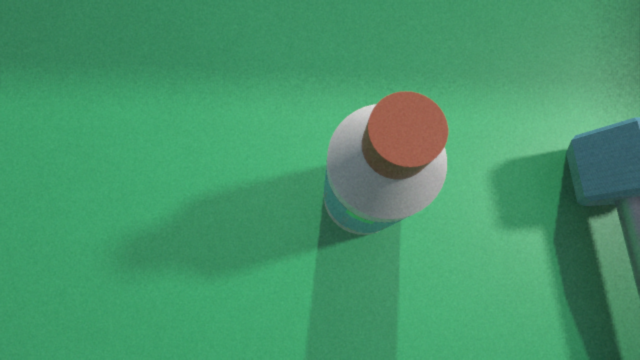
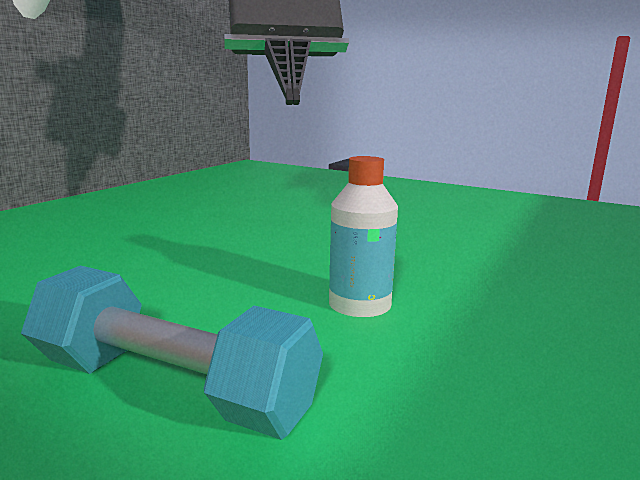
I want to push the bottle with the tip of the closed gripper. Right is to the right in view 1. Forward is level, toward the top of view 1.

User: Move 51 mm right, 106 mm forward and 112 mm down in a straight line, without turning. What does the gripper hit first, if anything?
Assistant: The bottle
